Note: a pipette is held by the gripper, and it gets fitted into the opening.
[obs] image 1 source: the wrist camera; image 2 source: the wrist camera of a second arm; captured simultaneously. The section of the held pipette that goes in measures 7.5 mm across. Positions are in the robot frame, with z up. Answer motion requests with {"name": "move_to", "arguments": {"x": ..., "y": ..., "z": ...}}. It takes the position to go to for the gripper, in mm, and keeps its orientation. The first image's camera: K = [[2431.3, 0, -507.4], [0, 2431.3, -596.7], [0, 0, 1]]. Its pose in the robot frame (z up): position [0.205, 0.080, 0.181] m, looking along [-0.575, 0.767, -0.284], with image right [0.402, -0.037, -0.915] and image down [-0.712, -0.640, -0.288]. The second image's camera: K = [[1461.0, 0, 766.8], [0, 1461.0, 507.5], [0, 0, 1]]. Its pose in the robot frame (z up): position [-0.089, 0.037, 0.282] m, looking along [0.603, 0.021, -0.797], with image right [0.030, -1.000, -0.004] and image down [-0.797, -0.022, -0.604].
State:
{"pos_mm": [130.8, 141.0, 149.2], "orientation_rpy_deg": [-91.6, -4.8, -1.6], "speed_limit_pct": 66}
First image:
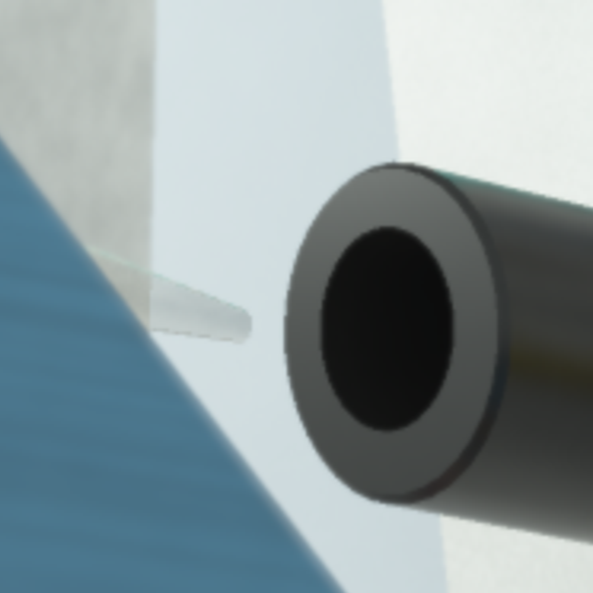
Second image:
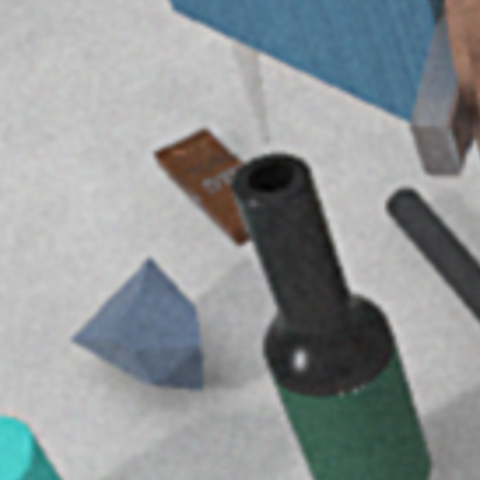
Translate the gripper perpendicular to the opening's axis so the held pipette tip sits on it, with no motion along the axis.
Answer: {"name": "move_to", "arguments": {"x": 131.1, "y": 142.4, "z": 149.2}}
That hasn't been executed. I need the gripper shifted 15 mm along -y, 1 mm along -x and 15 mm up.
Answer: {"name": "move_to", "arguments": {"x": 129.8, "y": 126.0, "z": 164.2}}
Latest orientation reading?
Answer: [-91.6, -4.8, -1.6]
